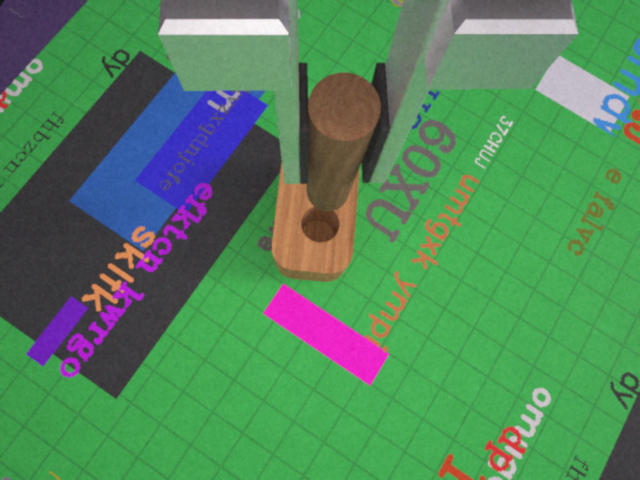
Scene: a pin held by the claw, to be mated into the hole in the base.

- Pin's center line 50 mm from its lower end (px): (341, 120)
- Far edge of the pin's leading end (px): (332, 170)
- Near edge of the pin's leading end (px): (323, 210)
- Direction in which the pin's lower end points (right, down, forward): [-0.03, 0.15, 0.99]

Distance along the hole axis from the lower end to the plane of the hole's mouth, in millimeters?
Unclear when looking along the axis: probably 17 to 33 mm. A look from the side would help.
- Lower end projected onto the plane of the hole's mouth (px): (323, 210)

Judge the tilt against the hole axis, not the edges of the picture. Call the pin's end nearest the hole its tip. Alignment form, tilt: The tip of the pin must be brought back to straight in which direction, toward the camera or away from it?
The tip must be brought back 4° toward the camera.

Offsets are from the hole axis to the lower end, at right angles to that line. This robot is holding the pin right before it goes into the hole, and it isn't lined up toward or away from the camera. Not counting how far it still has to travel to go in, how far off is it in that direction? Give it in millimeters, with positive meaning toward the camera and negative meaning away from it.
-4.8 mm
